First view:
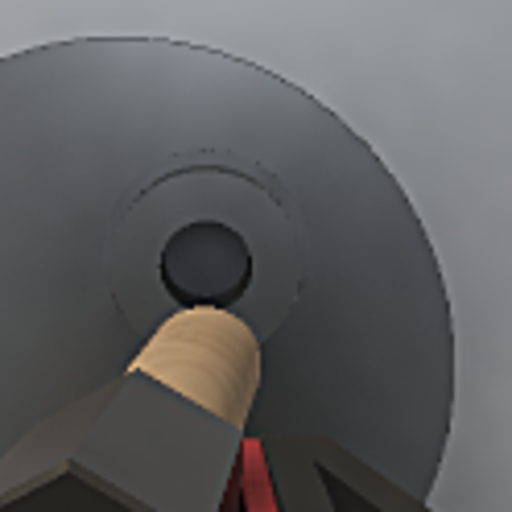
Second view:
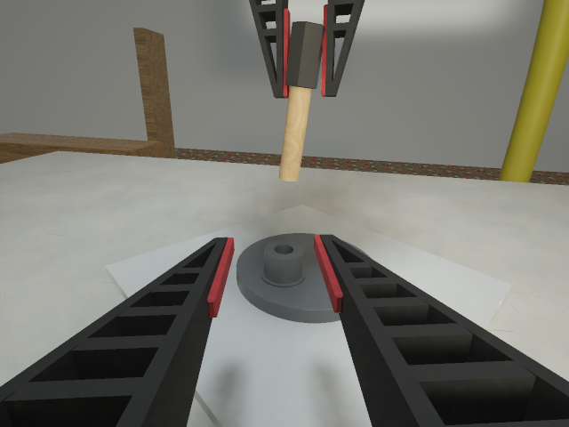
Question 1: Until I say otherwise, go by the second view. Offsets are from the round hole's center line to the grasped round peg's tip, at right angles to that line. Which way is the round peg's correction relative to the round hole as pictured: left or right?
Left
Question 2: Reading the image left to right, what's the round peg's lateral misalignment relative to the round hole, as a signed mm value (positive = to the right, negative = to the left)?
+1.2 mm
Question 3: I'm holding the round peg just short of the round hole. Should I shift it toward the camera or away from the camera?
I should shift it toward the camera.
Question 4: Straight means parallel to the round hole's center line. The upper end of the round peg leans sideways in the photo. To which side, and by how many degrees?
Right, 5°
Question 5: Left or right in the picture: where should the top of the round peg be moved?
Left
